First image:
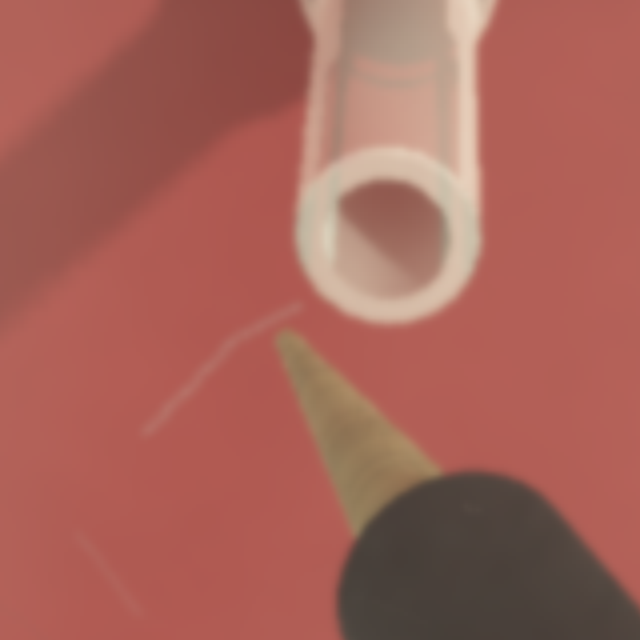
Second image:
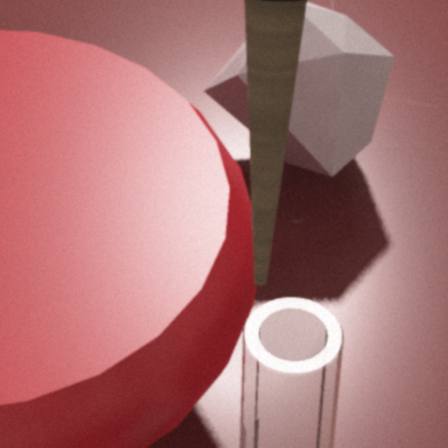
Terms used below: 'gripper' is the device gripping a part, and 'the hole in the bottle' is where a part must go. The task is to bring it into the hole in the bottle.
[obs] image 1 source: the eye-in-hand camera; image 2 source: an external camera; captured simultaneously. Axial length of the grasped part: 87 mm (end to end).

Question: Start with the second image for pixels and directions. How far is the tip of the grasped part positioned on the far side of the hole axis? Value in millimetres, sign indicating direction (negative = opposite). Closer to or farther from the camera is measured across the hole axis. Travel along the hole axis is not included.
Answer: -6.0
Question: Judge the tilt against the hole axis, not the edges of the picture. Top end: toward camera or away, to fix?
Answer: toward
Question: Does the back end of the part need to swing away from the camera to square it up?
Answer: No
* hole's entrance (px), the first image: (387, 240)
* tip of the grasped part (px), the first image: (287, 341)
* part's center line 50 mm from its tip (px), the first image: (456, 589)
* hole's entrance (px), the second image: (293, 334)
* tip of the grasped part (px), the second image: (260, 282)
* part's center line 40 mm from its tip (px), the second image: (273, 47)
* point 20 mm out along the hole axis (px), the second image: (298, 255)
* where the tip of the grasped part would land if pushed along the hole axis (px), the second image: (257, 359)
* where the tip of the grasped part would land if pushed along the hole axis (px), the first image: (298, 228)
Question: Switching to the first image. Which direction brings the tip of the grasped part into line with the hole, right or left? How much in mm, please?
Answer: right, 8.4 mm
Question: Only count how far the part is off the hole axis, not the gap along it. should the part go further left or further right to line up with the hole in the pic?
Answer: further right
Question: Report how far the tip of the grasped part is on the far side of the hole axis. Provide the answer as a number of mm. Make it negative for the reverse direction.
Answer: -0.3
